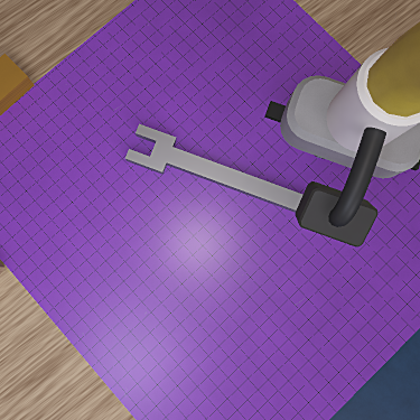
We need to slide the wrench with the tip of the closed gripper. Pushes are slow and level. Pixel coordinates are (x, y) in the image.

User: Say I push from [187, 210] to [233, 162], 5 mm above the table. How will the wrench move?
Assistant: It slides along with almost no turn.
